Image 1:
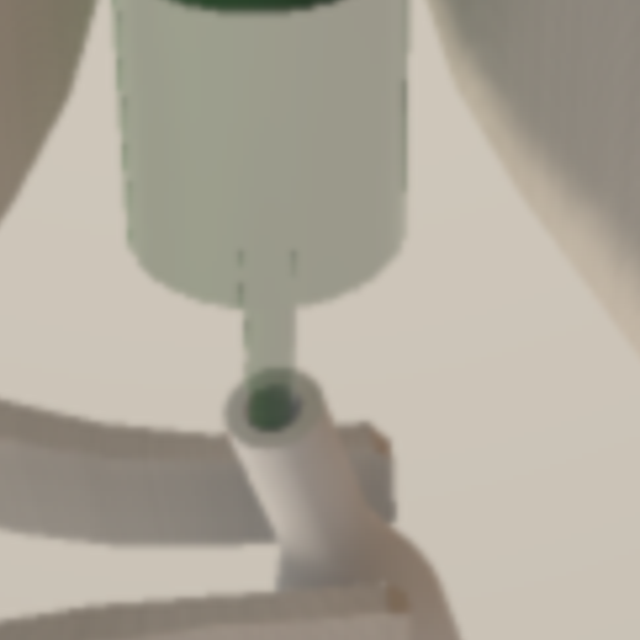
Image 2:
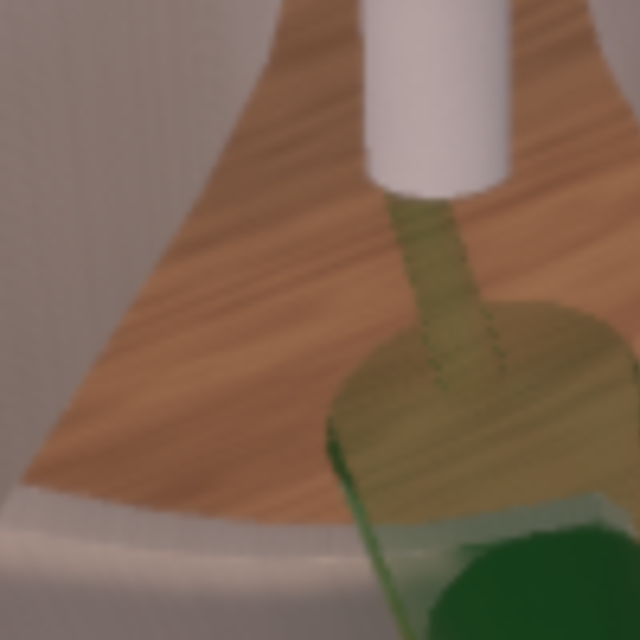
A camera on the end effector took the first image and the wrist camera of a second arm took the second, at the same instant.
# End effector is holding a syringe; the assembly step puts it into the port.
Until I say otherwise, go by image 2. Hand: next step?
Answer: Tilt the syringe's tail end 12° left and 13° towards the camera, pivoting on its leading end. Move the syringe 1.7 mm right. Then slide it straight in.
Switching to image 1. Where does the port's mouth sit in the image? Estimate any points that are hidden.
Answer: [273, 407]
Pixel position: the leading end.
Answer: [270, 415]
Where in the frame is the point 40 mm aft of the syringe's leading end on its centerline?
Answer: [261, 30]
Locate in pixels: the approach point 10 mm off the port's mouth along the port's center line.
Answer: [246, 343]
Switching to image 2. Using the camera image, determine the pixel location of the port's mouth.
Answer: [438, 166]
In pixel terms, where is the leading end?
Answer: [411, 184]
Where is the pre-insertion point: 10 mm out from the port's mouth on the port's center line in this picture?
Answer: [440, 299]
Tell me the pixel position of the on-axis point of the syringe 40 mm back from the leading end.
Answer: [535, 568]
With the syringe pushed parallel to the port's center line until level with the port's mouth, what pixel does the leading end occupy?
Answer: [411, 167]
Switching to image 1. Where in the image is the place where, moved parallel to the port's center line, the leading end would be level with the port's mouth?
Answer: [273, 423]
